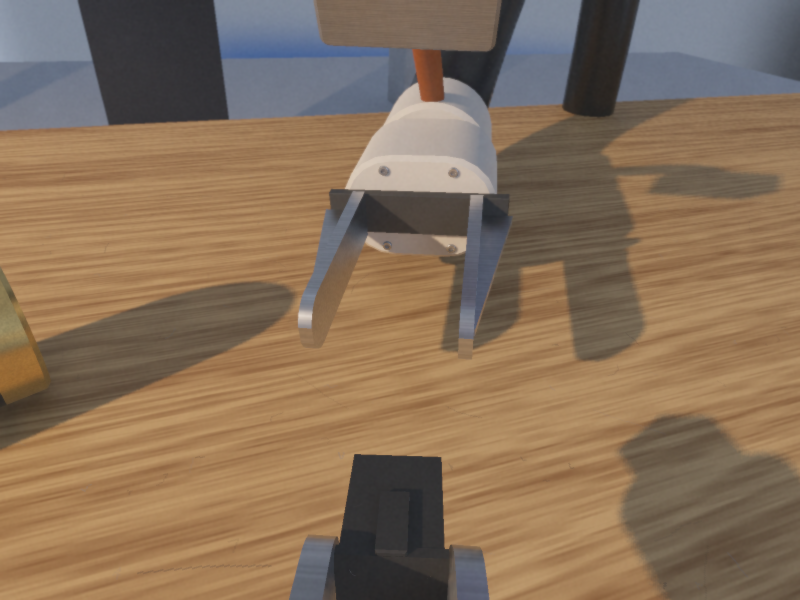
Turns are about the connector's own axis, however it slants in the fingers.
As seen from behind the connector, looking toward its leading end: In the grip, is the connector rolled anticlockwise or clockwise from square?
anticlockwise

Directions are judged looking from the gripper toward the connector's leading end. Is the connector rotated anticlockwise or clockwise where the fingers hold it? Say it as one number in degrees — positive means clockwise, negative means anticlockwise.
-3

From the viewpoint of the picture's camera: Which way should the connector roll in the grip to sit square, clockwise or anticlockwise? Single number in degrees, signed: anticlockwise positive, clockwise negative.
-3

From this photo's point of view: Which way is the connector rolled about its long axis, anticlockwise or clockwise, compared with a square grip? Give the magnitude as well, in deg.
anticlockwise, 3 degrees
